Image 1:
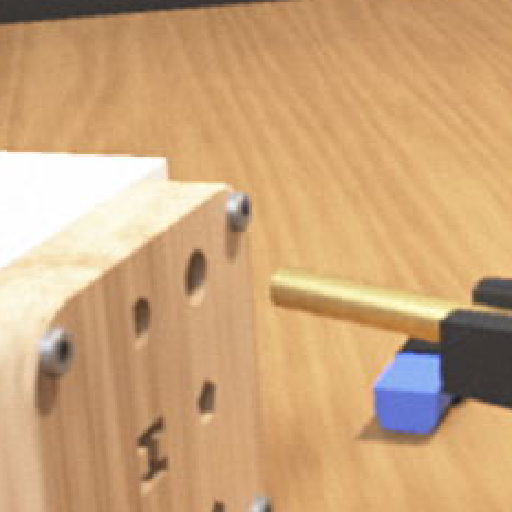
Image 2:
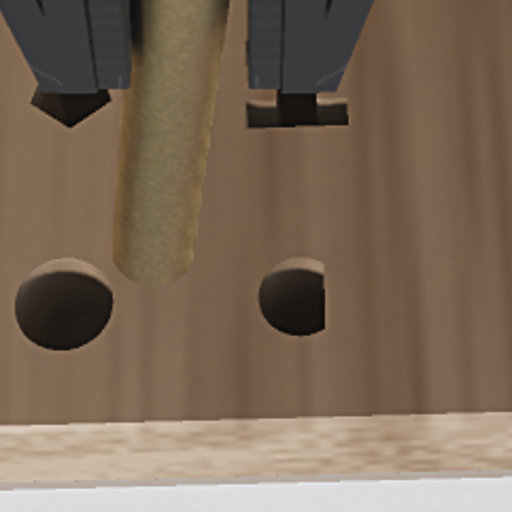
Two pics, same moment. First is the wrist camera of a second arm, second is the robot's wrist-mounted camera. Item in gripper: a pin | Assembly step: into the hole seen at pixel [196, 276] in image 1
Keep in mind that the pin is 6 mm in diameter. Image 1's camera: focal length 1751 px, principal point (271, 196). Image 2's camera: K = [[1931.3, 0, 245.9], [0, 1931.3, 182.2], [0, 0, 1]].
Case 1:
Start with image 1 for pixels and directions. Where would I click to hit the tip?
(280, 285)
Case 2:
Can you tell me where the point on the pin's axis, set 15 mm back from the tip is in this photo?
(376, 306)
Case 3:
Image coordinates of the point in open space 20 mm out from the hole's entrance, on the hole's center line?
(324, 284)
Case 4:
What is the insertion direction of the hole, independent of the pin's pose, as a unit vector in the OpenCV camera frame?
[-0.93, -0.04, 0.36]
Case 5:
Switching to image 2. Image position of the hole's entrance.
(63, 304)
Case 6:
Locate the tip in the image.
(152, 250)
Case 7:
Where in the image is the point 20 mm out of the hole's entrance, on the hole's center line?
(22, 202)
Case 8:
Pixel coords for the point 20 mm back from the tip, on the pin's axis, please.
(168, 104)
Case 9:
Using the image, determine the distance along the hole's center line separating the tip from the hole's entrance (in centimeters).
1.7
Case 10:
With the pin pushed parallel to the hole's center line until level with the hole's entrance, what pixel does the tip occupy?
(175, 333)
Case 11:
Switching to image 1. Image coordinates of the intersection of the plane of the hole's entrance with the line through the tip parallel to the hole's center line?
(169, 278)
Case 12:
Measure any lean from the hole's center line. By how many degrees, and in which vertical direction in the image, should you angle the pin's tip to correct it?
8° down
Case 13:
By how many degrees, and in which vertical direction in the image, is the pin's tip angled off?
8° up
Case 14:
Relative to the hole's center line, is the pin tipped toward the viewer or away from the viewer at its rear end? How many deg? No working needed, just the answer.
7° toward
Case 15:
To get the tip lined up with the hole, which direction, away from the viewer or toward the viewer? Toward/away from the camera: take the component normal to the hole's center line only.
away
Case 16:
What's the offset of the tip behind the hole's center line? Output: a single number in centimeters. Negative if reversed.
-1.0
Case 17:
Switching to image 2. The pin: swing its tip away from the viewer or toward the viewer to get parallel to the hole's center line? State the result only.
away
